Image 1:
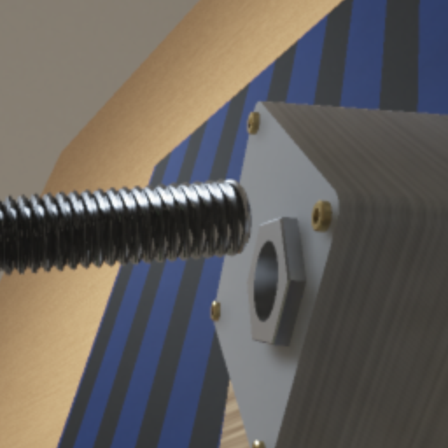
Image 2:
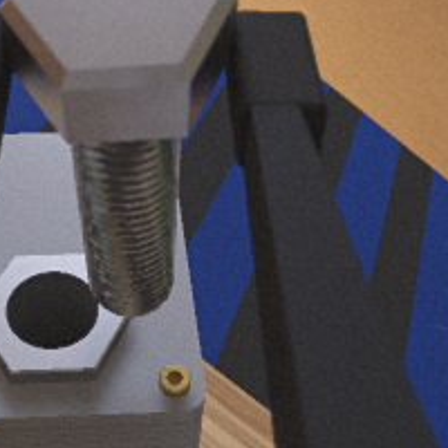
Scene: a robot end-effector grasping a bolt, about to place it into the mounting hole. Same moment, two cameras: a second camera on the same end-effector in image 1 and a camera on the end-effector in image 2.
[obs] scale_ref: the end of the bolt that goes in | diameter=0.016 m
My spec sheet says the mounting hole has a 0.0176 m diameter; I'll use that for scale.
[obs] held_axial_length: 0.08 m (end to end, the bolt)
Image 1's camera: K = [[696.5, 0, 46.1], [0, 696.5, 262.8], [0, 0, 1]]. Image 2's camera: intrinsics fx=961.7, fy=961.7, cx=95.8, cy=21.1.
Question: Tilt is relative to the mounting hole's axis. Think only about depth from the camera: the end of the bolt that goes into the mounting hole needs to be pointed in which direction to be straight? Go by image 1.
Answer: Toward the camera

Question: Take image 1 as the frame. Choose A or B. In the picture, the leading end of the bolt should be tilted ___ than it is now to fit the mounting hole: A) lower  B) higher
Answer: A

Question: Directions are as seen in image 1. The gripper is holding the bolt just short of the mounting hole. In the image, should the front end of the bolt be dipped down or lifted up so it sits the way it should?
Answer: down

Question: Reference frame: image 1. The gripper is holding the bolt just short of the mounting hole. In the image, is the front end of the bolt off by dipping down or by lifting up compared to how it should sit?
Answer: up

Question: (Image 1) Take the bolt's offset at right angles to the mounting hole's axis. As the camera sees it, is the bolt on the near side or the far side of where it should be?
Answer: the near side

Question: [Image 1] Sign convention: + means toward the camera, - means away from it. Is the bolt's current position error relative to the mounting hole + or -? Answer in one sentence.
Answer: The error is +.

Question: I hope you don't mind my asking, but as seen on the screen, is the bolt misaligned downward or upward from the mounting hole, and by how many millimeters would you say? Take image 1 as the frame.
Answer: Upward, 12.9 mm
